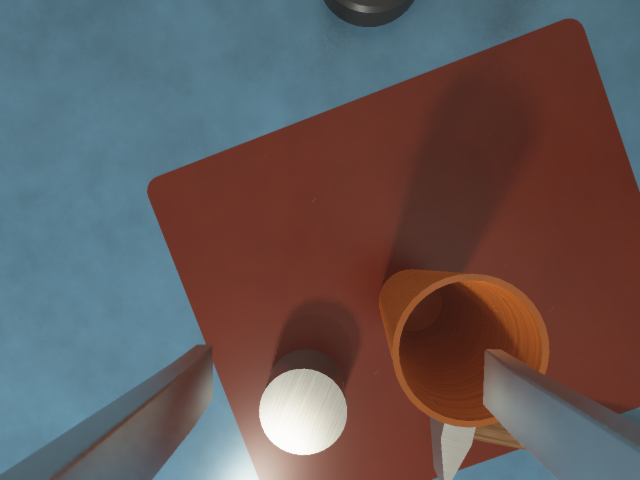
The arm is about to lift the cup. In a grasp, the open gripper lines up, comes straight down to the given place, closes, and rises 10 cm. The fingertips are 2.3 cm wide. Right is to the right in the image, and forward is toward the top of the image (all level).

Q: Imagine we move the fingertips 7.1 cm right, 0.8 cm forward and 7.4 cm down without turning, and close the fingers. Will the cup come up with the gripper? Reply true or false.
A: true
